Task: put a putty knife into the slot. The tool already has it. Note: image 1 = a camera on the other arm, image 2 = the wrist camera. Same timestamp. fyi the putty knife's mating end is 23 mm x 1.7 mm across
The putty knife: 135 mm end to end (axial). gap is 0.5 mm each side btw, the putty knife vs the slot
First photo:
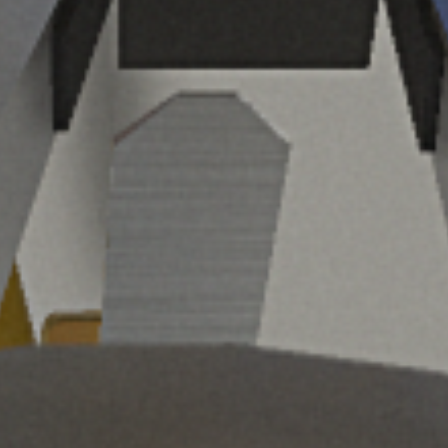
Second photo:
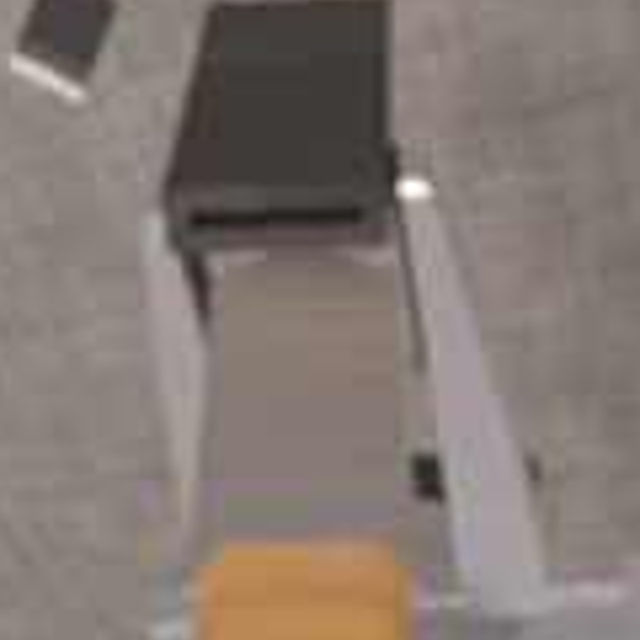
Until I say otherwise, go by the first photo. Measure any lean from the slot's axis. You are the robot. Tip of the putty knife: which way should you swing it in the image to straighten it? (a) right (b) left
b
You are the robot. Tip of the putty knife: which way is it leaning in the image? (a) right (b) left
a
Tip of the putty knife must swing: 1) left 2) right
1
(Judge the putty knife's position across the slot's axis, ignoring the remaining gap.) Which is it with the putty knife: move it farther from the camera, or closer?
Move it farther from the camera, 2.0 mm.
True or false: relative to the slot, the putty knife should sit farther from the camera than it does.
True
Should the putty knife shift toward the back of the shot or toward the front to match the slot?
Toward the back
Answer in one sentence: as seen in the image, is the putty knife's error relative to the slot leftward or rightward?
Its error is leftward.
